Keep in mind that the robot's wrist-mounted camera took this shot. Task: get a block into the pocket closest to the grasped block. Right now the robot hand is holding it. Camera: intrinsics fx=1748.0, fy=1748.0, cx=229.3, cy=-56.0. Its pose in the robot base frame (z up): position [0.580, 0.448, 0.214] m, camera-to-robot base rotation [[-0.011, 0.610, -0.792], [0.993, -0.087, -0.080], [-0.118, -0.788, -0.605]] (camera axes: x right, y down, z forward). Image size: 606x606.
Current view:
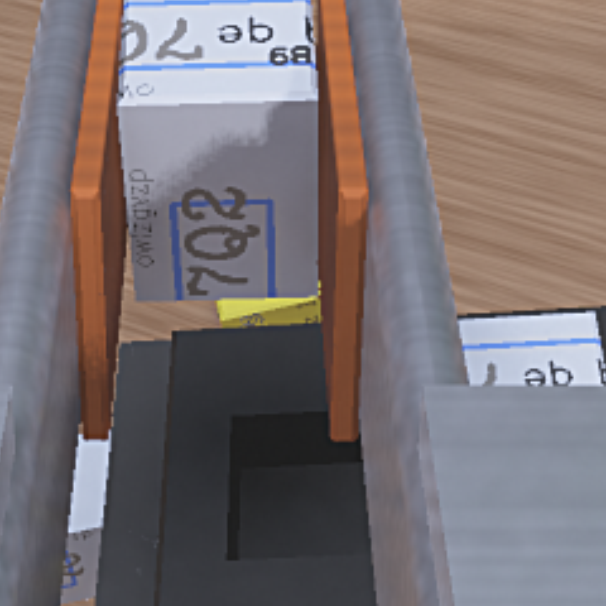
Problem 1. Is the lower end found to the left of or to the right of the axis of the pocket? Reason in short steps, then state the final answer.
Lower end at (226, 235), pocket at (312, 481)
Gap along the axis ≈ 35.9 mm
Pushed straight in, it lands at (268, 481)
Its miss has a component of 43.6 px to the left
Scale that way ≈ 9.97 px/mm
Offset = 43.6 / 9.97 = 4.4 mm
=> Left
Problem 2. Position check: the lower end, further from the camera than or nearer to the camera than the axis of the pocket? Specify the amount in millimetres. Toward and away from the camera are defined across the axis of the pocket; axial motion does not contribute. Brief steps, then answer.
Lower end at (226, 235), pocket at (312, 481)
Gap along the axis ≈ 35.9 mm
Pushed straight in, it lands at (268, 481)
Its miss has a component of 7.1 px further from the camera
Scale that way ≈ 8.48 px/mm
Offset = 7.1 / 8.48 = 0.8 mm
=> Further, 0.8 mm
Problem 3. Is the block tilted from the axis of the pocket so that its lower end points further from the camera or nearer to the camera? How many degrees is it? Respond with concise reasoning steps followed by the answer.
If it were straight, the block would be seen about 43° from end-on
It's seen about 43° from end-on
Its top leans 43 - 43 = 0°
=> 0 degrees
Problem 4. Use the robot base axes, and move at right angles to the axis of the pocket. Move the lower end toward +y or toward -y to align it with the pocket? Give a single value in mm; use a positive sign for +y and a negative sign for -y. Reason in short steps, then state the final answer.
Move to the right ≈ 4.4 mm, along [-0.12, 0.99, 0.00]
Move further from the camera ≈ -0.8 mm, along [-0.99, -0.12, 0.00]
y: 4.4 × 0.99 + -0.8 × -0.12 = 4.5 mm
=> 4.5
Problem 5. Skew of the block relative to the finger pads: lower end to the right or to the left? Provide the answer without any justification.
Right
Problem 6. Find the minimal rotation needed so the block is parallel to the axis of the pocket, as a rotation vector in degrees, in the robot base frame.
[5, 0, 0]
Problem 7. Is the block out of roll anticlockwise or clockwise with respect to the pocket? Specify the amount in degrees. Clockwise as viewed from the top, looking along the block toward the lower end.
Anticlockwise, 2 degrees
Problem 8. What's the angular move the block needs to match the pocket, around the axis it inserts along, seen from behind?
2 degrees clockwise
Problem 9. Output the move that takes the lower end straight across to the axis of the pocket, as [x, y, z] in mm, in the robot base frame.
[0.3, 4.4, 0.0]
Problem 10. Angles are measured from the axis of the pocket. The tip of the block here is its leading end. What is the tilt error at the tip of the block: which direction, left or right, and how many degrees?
Left, 5°
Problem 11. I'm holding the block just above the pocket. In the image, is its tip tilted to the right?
No
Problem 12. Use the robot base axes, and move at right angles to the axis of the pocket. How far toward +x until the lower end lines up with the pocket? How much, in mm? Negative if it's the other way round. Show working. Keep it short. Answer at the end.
Move to the right ≈ 4.4 mm, along [-0.12, 0.99, 0.00]
Move further from the camera ≈ -0.8 mm, along [-0.99, -0.12, 0.00]
x: 4.4 × -0.12 + -0.8 × -0.99 = 0.3 mm
=> 0.3
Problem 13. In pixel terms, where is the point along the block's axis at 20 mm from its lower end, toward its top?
(218, 66)
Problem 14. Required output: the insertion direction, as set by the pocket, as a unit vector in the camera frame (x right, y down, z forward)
[0.12, 0.79, 0.60]
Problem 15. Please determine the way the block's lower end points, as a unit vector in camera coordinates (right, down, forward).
[0.03, 0.79, 0.61]
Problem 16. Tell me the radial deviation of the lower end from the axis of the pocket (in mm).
4.5 mm
